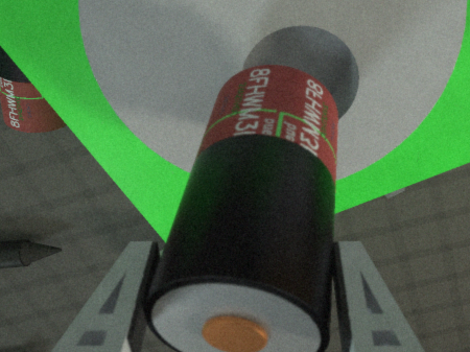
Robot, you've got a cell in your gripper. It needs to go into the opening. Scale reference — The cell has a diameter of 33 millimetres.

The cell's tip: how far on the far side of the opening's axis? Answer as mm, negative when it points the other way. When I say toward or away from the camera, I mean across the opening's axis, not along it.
3
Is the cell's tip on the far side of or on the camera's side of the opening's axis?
far side
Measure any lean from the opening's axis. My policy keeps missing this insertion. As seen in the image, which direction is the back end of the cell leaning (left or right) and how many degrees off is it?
Left, 8 degrees
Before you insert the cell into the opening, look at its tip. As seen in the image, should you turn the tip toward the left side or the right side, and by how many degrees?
The left side, 8 degrees
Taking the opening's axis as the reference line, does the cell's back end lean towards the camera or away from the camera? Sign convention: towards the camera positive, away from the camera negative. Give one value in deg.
-9
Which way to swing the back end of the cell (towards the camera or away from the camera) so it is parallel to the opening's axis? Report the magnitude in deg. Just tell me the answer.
9 degrees towards
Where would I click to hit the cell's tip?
x=276, y=116
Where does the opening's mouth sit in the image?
x=299, y=83
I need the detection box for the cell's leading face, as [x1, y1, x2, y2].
[215, 64, 337, 161]
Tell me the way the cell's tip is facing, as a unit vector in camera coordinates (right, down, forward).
[0.12, -0.66, 0.74]
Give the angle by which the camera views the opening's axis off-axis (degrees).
25
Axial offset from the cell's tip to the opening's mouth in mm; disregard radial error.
13 mm
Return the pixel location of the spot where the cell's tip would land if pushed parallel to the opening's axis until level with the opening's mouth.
x=275, y=94
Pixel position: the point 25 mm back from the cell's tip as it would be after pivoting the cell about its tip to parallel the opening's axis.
x=277, y=170
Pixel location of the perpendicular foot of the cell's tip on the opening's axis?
x=302, y=104
